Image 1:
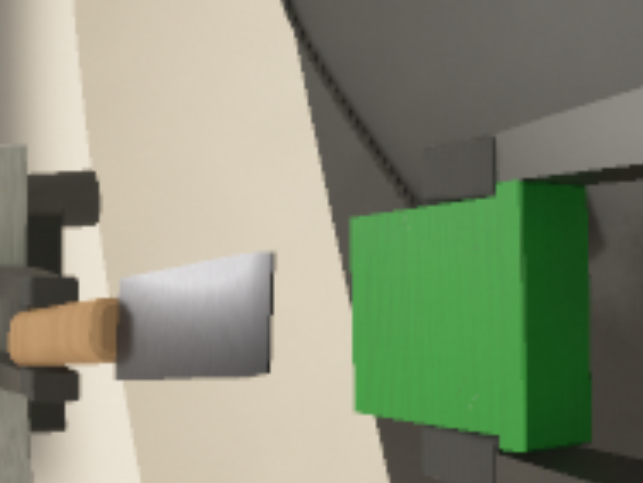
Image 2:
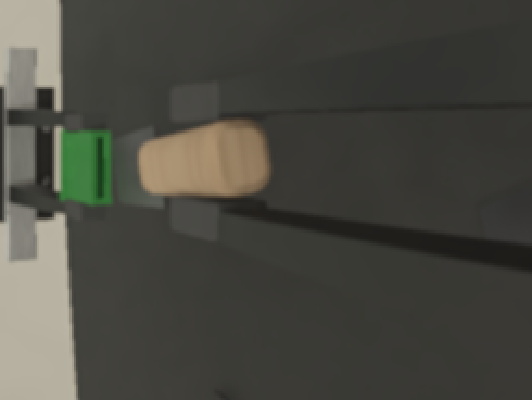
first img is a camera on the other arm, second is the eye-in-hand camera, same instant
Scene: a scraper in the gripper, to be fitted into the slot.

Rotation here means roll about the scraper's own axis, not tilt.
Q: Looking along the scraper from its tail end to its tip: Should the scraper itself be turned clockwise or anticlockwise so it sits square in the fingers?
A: clockwise
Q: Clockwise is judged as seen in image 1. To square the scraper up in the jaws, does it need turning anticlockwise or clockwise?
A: anticlockwise
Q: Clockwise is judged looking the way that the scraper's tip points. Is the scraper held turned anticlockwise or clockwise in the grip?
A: anticlockwise
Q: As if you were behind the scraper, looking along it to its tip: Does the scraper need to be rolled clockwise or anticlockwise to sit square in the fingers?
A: clockwise
